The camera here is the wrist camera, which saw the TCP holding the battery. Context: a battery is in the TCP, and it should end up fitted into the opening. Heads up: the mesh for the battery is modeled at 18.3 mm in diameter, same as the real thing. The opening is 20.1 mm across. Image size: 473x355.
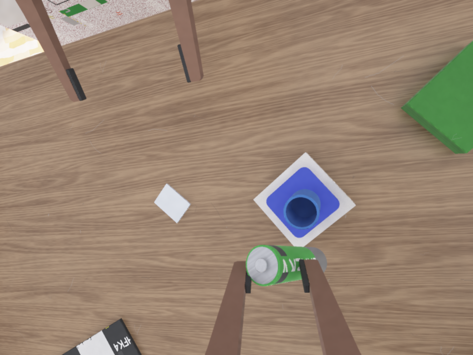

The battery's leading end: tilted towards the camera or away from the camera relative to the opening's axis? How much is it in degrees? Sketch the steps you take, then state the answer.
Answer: Leading end at (313,261)
50 mm back along its center line: (276,264)
If it were straight, that would be at (308,298)
The difference has a component of 18.4 px towards the camera
At about 1.95 px/mm, that's 18.4 / 1.95 = 9.4 mm
Its back end leans asin(9.4 / 50) = 11° that way, so its leading end points away from the camera
Answer: Away, 11°

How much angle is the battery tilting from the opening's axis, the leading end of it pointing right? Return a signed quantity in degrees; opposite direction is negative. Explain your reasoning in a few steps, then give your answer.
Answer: Leading end at (313,261)
50 mm back along its center line: (276,264)
If it were straight, that would be at (308,298)
The difference has a component of 38.9 px left
At about 2.14 px/mm, that's 38.9 / 2.14 = 18.2 mm
Its back end leans asin(18.2 / 50) = 21° that way, so its leading end points right
Answer: +21

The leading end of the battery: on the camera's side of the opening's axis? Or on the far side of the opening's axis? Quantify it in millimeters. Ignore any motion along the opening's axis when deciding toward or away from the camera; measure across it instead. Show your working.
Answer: Leading end at (313,261), opening at (301,212)
Gap along the axis ≈ 5.0 mm
Pushed straight in, it lands at (313,259)
Its miss has a component of 41.5 px away from the camera
Scale that way ≈ 1.47 px/mm
Offset = 41.5 / 1.47 = 28.2 mm
Answer: Far side, 28.2 mm
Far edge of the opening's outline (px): (297,226)
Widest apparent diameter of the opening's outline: 31 px
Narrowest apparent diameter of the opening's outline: 29 px
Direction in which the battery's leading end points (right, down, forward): [0.58, 0.21, 0.79]
